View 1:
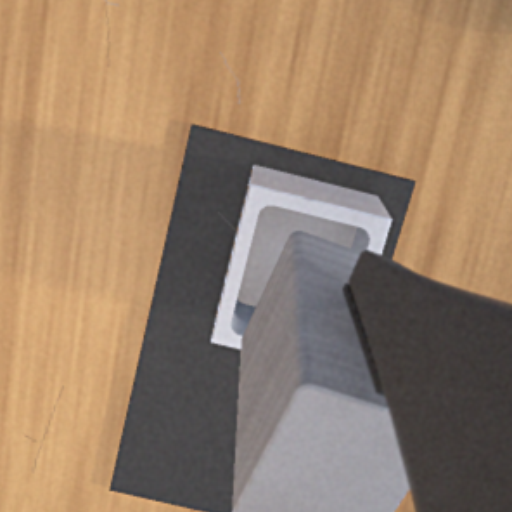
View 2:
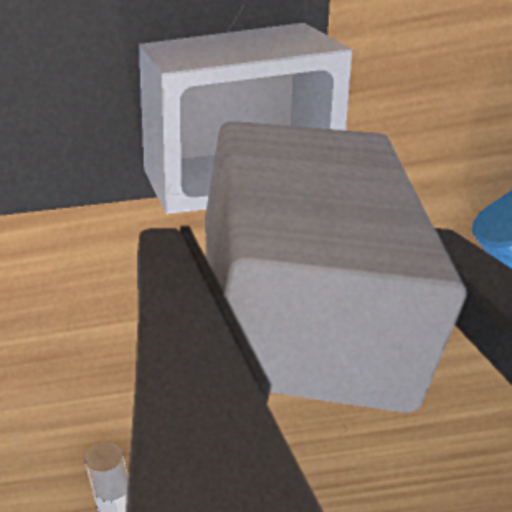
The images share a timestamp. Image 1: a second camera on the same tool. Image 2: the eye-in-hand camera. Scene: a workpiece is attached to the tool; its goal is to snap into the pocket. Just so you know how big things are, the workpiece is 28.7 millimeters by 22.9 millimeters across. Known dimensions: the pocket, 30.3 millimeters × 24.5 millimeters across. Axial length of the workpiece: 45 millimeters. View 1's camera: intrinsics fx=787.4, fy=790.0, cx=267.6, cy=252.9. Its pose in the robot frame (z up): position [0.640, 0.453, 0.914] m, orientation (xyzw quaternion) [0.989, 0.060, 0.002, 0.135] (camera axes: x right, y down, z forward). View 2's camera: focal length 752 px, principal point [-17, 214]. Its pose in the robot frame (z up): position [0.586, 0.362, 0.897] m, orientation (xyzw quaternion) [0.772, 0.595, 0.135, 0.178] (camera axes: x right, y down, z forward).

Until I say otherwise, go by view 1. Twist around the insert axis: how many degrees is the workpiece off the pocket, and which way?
8°, clockwise
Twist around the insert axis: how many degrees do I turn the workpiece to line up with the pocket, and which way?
8°, counterclockwise
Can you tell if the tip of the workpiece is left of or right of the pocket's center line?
right
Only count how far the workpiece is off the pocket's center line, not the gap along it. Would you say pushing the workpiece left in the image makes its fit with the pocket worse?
No
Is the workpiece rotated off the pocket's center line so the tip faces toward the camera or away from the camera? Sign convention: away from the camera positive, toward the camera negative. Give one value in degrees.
-14
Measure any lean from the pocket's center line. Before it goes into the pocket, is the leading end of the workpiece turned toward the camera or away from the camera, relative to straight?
toward
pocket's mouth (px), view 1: [299, 282]
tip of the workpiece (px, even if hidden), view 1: [318, 306]
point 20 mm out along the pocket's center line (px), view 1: [302, 314]
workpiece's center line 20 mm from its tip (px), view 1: [324, 369]
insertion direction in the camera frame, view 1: [0.01, -0.27, 0.96]
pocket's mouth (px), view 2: [255, 136]
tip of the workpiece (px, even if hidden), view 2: [291, 182]
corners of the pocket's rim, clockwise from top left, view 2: [179, 87], [334, 68], [326, 182], [181, 198]
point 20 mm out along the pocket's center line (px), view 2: [290, 174]
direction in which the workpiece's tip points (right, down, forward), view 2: [0.23, -0.51, 0.83]
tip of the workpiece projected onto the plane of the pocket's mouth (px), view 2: [261, 149]
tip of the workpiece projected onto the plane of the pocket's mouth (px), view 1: [314, 280]
